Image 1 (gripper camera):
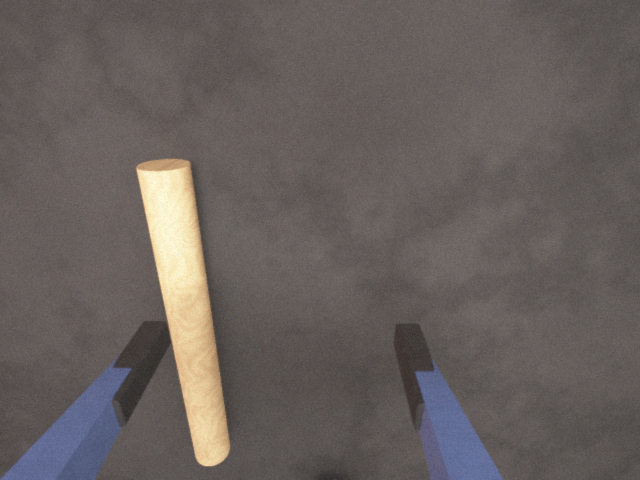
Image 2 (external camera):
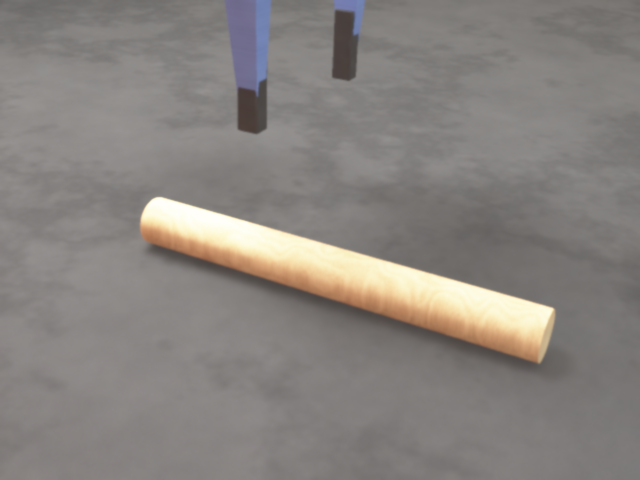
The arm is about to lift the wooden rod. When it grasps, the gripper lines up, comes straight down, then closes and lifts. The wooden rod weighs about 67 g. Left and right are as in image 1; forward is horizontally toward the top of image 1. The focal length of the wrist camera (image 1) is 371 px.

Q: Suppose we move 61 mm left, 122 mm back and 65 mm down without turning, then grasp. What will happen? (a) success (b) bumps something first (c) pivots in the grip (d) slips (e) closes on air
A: a
